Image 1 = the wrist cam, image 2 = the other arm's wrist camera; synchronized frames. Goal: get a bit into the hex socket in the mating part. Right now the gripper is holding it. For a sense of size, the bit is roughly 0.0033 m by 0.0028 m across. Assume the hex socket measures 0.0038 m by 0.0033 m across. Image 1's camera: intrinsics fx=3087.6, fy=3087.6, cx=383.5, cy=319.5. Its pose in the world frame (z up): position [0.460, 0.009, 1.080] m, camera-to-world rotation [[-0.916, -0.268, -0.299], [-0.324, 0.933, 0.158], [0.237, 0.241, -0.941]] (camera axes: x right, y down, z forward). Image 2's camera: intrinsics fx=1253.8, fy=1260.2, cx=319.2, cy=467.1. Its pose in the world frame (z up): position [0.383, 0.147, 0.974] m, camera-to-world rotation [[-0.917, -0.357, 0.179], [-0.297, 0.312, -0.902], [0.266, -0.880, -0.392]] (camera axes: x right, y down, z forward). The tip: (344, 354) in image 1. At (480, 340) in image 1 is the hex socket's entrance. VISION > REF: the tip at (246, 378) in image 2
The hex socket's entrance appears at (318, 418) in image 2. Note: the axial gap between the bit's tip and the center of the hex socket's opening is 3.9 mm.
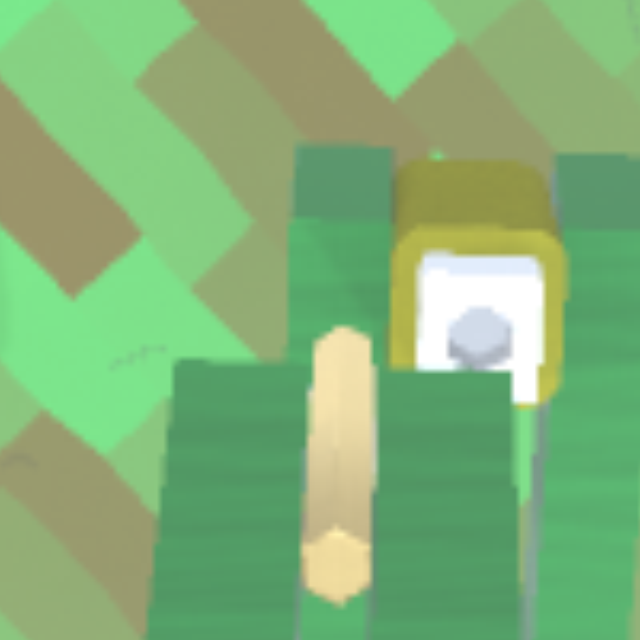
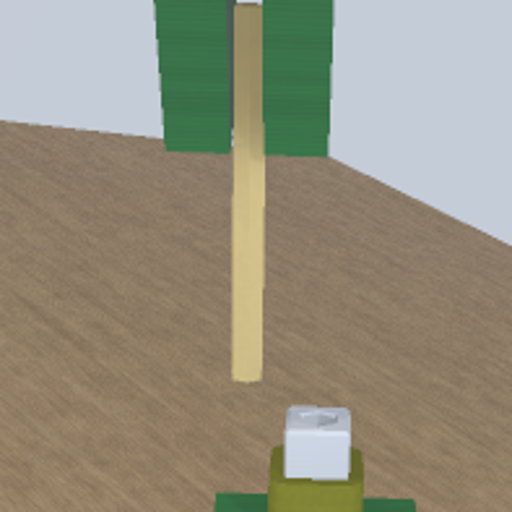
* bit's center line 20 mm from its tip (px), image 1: (340, 468)
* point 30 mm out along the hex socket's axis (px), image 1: (503, 515)
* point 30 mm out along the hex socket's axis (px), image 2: (329, 102)
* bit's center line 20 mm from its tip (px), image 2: (248, 169)
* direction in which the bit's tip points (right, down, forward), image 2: [-0.03, 0.91, 0.41]
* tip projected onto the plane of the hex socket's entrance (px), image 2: (246, 415)
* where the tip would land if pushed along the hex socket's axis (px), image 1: (345, 335)
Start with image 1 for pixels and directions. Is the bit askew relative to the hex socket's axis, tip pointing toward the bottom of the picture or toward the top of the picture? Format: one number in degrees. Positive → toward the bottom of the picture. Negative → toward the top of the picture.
0
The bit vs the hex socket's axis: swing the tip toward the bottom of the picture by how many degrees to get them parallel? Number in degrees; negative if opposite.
0
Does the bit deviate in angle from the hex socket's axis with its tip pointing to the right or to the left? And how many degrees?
0 deg
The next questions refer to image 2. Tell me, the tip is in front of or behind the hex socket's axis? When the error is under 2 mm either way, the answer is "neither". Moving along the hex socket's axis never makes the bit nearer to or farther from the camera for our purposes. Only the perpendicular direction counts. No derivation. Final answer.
neither
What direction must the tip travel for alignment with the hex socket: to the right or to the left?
right
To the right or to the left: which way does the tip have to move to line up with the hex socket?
right
